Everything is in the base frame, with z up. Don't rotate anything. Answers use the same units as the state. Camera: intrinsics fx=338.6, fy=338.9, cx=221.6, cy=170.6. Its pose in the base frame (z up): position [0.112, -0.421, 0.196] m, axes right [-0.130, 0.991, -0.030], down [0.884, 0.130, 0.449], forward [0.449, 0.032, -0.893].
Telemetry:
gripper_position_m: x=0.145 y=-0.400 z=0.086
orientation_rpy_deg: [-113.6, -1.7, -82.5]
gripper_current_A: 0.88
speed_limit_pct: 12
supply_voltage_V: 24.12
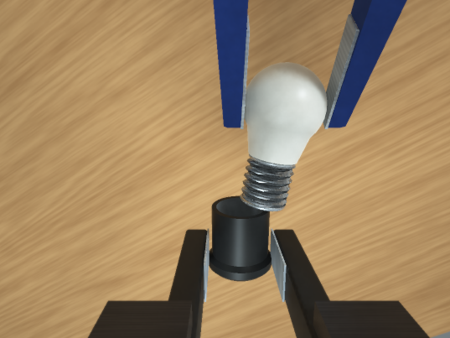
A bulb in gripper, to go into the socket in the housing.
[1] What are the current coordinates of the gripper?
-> x=0.145 y=-0.400 z=0.086
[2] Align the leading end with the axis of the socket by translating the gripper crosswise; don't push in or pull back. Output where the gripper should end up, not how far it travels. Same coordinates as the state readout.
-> x=0.146 y=-0.408 z=0.087
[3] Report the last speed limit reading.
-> 12%
